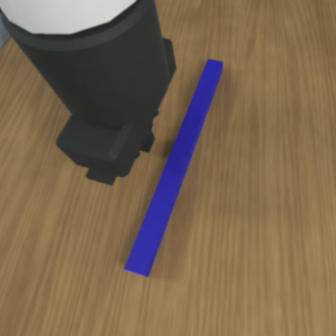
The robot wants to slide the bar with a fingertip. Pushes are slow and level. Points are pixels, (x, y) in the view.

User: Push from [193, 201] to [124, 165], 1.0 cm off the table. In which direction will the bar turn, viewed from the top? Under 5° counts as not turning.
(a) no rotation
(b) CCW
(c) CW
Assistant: c
